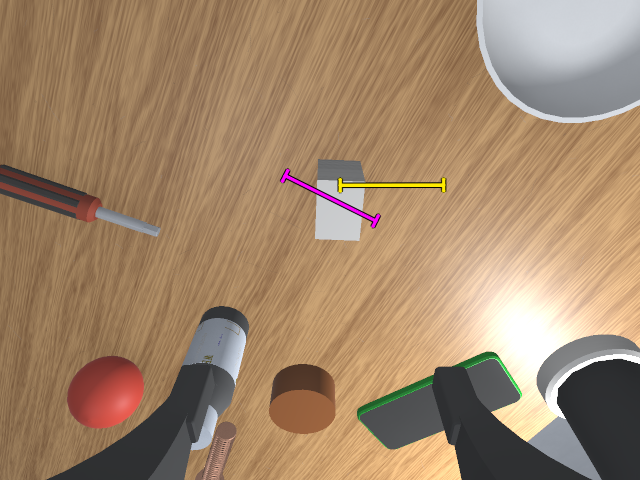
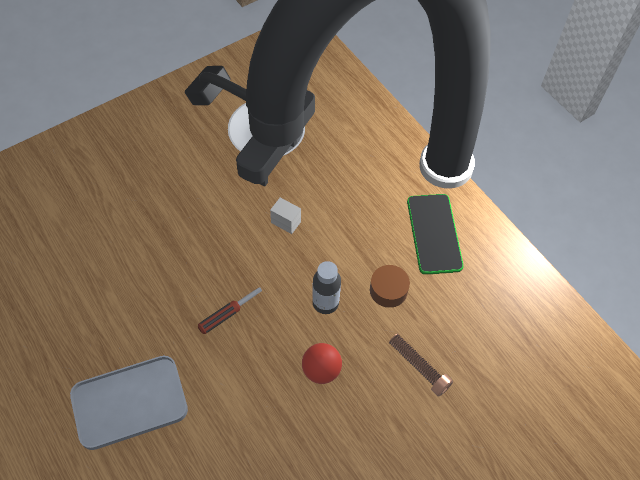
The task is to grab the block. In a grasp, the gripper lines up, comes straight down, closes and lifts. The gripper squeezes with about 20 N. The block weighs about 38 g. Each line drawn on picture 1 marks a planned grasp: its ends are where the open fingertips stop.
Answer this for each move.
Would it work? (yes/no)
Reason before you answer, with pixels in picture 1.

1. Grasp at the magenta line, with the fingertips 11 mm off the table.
Open fingertips: (285, 175) and (375, 220)
Way in: clear.
The fingers overlap it by 28 mm from their tips.
Width at the pads: 33 mm
Once gripped, the pads press on it about 20° from head-on.
Weight: about 38 g
Center of mass: (338, 198), 5 mm horizontally from the middle of where it's gripped
The pads can hold that.
Answer: yes
